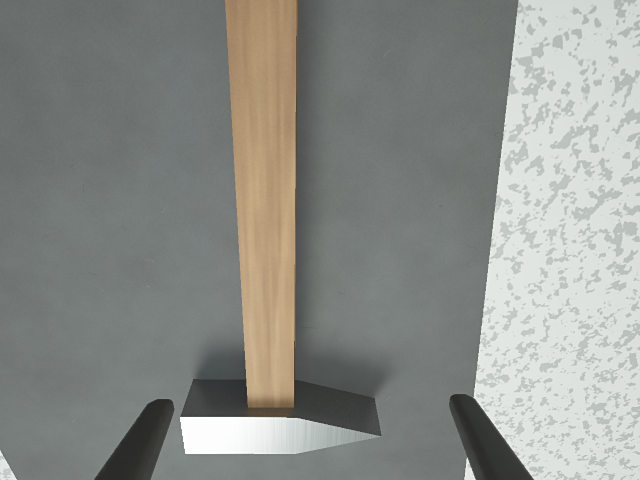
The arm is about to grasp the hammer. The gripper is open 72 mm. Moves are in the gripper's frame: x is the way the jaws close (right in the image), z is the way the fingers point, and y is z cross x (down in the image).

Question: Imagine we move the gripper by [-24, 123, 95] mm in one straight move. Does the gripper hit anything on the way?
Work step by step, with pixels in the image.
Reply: Path of the gripper's tip: [312, 403] to [271, 433]
Height above the table: 108 mm to 12 mm
After 134 mm, a finger hits the hammer at [206, 436].
Answer: Yes.
